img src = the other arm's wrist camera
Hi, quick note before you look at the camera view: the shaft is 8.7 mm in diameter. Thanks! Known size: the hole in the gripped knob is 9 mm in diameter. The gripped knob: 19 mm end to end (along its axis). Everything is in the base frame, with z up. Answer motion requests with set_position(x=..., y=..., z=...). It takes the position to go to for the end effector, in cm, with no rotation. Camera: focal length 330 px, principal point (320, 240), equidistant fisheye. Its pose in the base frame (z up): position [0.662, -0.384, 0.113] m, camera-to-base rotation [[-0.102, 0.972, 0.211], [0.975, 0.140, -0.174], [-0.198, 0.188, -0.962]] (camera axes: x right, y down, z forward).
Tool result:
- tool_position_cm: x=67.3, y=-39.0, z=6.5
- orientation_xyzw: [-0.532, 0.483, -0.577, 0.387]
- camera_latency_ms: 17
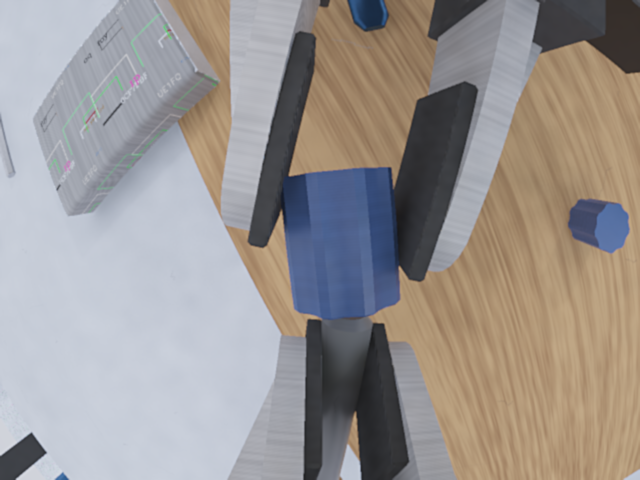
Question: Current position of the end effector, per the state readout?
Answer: x=67.3, y=-39.0, z=6.5
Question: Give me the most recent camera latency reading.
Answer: 17 ms
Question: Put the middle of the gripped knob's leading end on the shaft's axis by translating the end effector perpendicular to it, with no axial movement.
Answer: set_position(x=67.3, y=-39.0, z=6.1)
